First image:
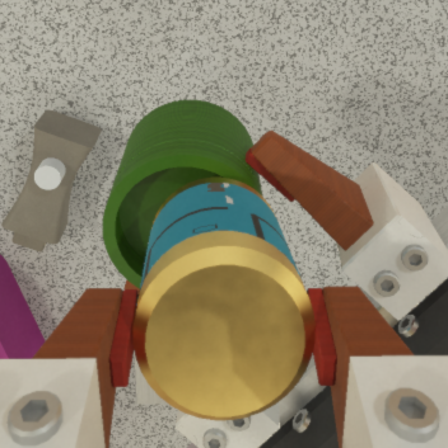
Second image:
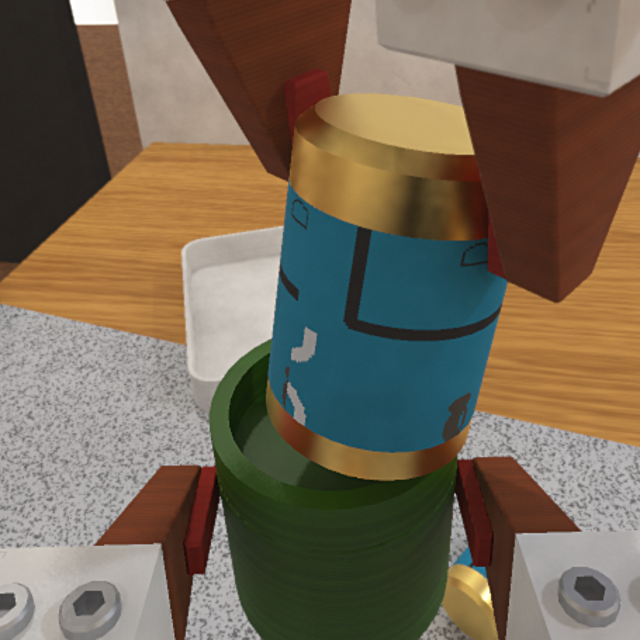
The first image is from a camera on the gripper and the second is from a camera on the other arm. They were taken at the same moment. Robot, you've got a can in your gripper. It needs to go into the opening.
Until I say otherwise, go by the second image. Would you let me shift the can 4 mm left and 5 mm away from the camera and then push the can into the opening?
Not yet. Tilt the can's tail end 9° left and 6° towards the camera, pivoting on its leading end. Then make that move, and slide it straight in.
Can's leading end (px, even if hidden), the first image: [215, 237]
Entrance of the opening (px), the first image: [185, 230]
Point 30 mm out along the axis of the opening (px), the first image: [177, 323]
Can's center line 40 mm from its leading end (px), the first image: [225, 335]
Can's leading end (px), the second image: [365, 415]
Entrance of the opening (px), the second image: [334, 402]
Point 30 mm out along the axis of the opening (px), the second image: [327, 222]
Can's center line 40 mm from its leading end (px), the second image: [416, 134]
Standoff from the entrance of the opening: 2 mm
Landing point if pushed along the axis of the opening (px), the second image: [365, 427]
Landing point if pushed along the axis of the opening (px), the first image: [214, 231]
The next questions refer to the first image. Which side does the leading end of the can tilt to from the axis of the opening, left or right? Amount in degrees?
Left, 1°
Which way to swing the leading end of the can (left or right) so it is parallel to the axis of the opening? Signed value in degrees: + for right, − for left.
+1
